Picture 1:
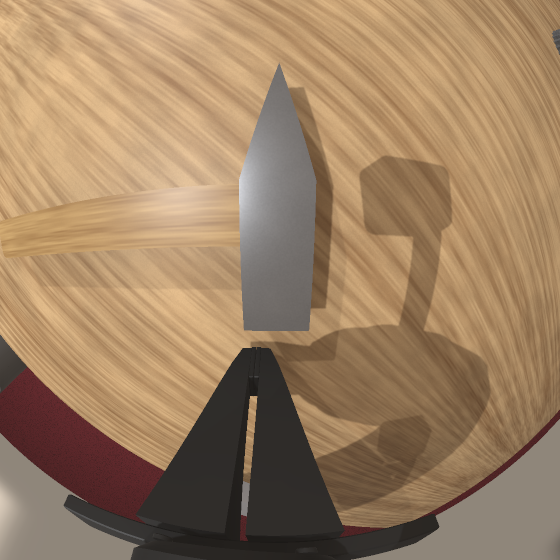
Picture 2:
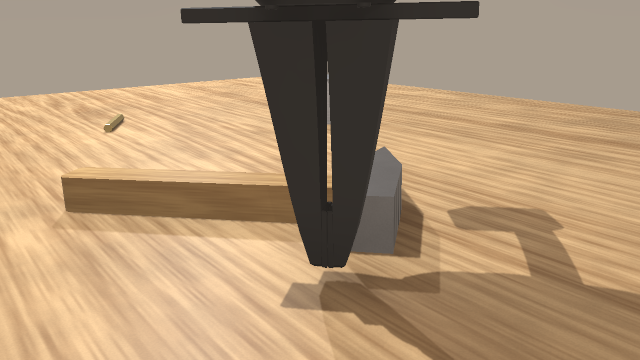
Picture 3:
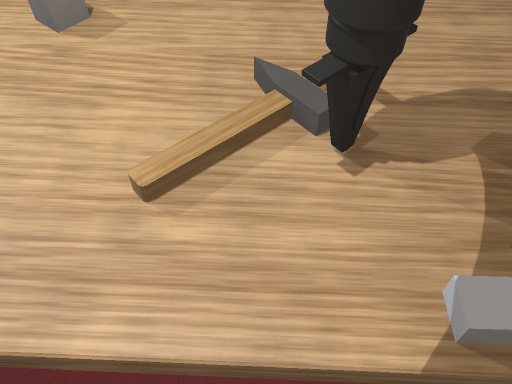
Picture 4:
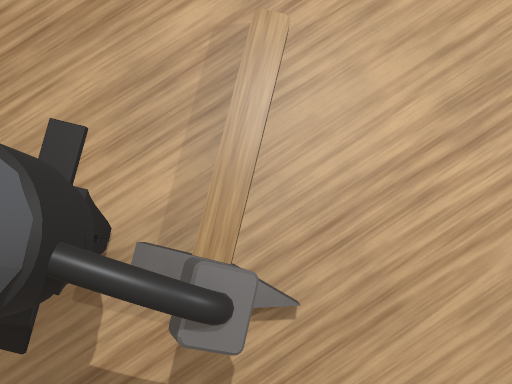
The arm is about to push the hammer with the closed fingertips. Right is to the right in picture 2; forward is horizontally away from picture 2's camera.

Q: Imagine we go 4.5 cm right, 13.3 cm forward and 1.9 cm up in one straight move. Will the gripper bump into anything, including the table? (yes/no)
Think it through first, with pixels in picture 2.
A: Path of the gripper's tip: (330, 261) to (394, 153)
Height above the table: 0.7 cm to 2.6 cm
After 2.4 cm, a finger hits the hammer at (351, 195).
Answer: yes
